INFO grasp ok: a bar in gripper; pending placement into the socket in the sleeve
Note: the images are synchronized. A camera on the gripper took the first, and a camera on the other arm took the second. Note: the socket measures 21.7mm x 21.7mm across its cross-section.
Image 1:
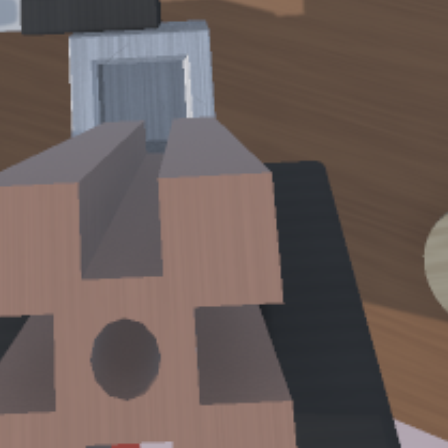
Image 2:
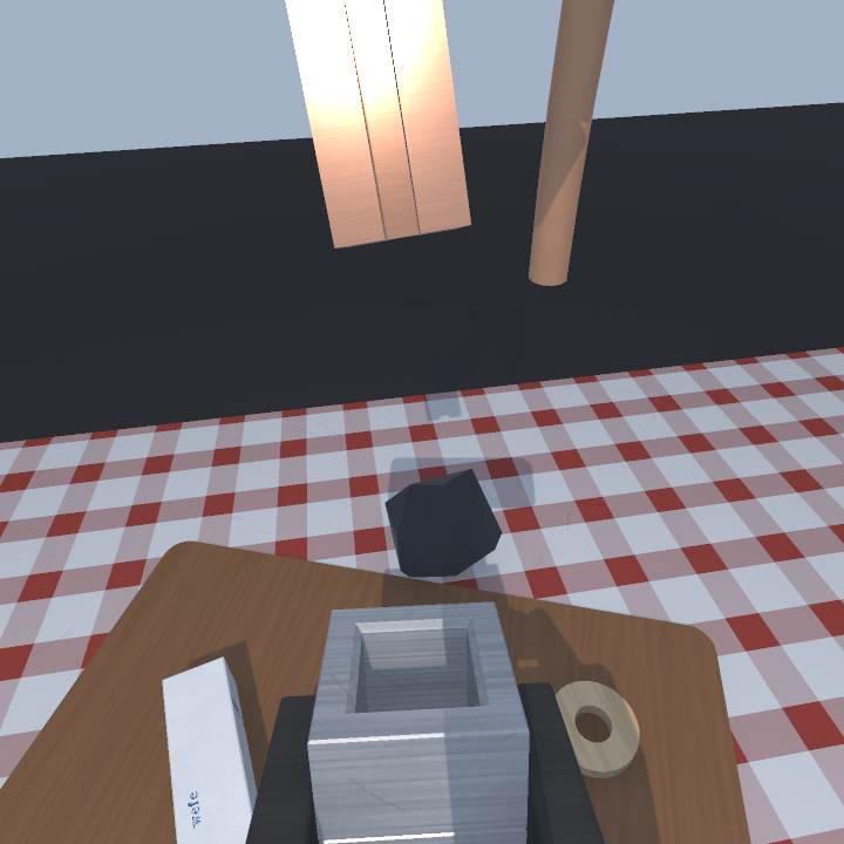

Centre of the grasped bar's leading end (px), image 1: [162, 179]
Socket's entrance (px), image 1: [142, 109]
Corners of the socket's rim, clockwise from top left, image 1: [97, 65], [183, 60], [189, 153], [101, 158]
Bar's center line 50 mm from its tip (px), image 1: [156, 210]
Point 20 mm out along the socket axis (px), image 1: [140, 123]
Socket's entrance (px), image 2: [415, 660]
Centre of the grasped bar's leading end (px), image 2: [402, 237]
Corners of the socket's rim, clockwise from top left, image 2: [361, 627], [466, 621], [480, 699], [354, 706]
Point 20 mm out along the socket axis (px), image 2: [411, 567]
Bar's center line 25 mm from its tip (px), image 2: [373, 62]
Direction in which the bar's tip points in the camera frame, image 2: [0.16, 0.94, 0.29]
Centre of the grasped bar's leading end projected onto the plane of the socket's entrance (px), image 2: [418, 640]
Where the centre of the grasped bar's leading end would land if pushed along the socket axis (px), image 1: [165, 111]

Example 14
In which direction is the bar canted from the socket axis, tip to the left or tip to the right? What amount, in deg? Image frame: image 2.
Right, 7°

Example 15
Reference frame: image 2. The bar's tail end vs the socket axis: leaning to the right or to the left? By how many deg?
Left, 7°

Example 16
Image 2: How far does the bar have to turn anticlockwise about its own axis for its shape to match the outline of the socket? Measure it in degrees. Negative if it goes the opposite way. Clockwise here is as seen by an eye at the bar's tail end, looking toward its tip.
0

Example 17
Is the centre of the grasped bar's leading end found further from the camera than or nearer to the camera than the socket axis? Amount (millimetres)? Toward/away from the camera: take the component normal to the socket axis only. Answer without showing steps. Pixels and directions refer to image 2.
Further, 6 mm

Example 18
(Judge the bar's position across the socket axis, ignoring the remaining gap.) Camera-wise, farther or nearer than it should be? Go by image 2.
Farther

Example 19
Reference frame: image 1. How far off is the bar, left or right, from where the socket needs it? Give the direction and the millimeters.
6 mm right

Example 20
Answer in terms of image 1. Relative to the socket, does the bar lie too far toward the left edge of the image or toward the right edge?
It lies too far toward the right edge.
